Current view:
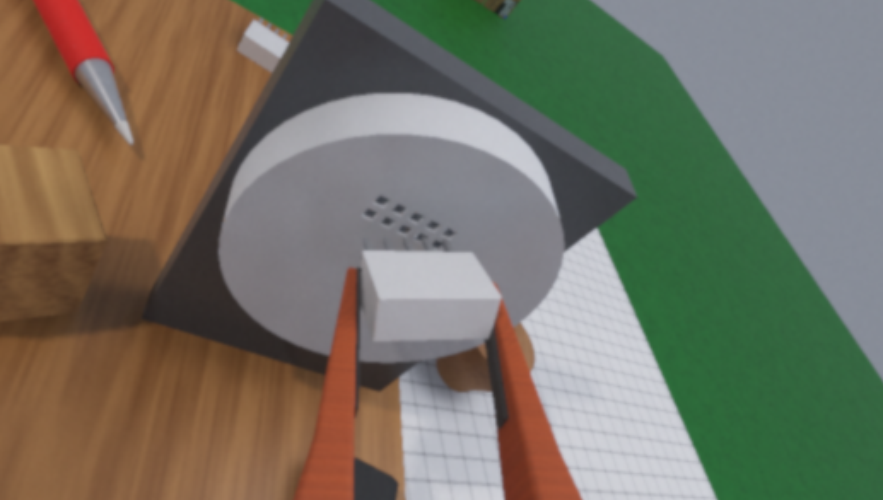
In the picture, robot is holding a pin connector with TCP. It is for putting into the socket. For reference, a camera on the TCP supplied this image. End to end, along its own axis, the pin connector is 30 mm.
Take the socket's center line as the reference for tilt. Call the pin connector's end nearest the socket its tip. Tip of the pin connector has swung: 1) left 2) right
1
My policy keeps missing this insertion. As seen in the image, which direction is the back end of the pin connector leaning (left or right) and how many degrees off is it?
Right, 12 degrees
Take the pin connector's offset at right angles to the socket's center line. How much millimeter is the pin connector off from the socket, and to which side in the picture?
2 mm to the left
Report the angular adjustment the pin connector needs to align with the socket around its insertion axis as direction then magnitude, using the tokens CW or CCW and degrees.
CW 24
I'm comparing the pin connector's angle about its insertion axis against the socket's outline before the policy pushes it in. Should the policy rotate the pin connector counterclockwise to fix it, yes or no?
No.
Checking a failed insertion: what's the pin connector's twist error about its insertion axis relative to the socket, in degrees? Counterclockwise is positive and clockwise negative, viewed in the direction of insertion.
24°
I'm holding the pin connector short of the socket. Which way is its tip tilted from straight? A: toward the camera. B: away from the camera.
B
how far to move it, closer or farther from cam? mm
closer, 5 mm
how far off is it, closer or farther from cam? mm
farther, 5 mm
